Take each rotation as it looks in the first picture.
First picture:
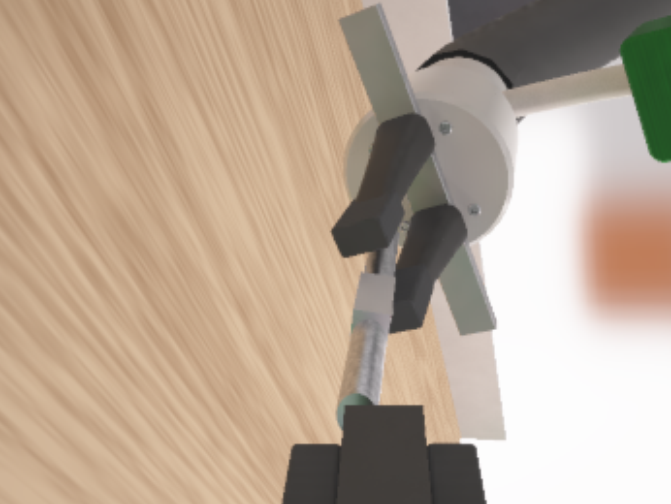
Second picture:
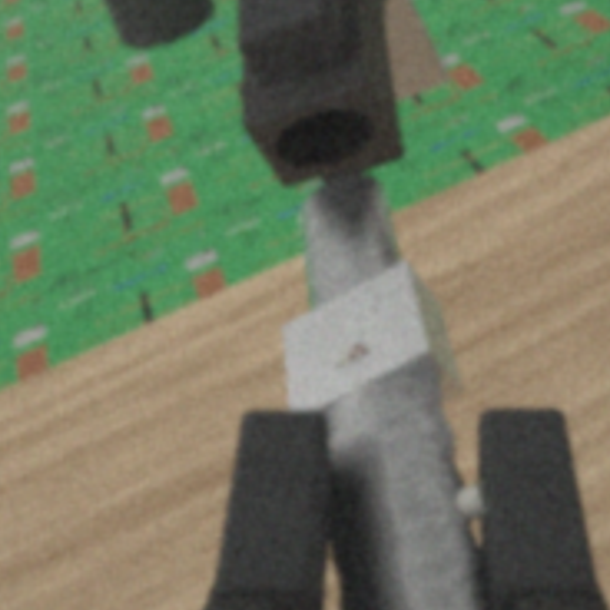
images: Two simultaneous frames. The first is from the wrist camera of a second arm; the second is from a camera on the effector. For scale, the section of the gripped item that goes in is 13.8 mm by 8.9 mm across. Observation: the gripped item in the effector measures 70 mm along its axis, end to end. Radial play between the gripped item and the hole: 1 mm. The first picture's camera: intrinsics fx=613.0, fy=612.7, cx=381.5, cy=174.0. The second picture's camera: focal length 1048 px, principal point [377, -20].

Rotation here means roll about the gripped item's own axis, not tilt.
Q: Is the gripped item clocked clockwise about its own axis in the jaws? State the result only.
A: Yes

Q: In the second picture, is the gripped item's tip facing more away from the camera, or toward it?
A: Away
